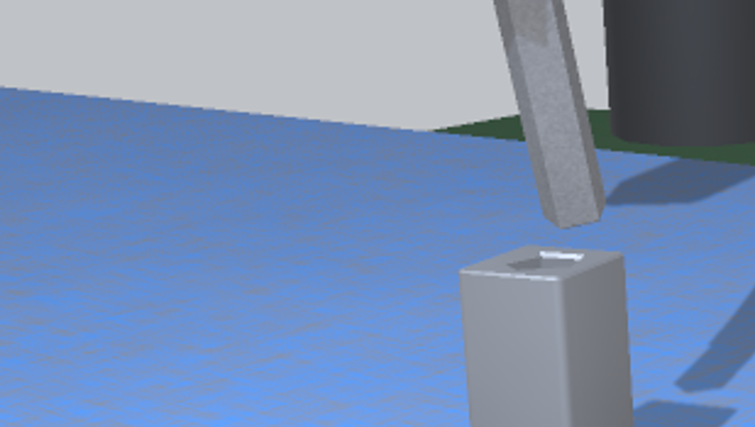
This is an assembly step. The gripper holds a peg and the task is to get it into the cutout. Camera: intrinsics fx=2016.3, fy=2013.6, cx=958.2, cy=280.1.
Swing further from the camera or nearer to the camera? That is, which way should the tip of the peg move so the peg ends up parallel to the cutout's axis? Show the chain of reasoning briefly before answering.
If it were straight, the peg would be seen about 79° from end-on
It's seen about 65° from end-on
Its rear end leans 79 - 65 = 14° nearer to the camera, so its tip points further from the camera
Final answer: Nearer

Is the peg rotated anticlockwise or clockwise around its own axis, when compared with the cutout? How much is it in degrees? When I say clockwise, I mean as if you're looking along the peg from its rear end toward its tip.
Anticlockwise, 1 degree

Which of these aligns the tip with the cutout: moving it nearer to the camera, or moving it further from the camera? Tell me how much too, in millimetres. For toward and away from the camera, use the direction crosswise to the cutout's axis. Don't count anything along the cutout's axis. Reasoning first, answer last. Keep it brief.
Tip at (576, 215), cutout at (542, 260)
Gap along the axis ≈ 3.5 mm
Pushed straight in, it lands at (578, 236)
Its miss has a component of 22.2 px further from the camera
Scale that way ≈ 1.29 px/mm
Offset = 22.2 / 1.29 = 17.2 mm
Final answer: Nearer, 17.2 mm

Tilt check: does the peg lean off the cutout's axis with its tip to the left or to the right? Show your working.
Tip at (576, 215)
30 mm back along its center line: (538, 44)
If it were straight, that would be at (565, 31)
The difference has a component of 27.7 px to the left
At about 6.47 px/mm, that's 27.7 / 6.47 = 4.3 mm
Its rear end leans asin(4.3 / 30) = 8° that way, so its tip points to the right
Final answer: Right

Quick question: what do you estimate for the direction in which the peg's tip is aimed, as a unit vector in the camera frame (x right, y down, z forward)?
[0.11, 0.87, 0.47]

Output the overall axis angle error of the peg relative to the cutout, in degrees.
16 degrees
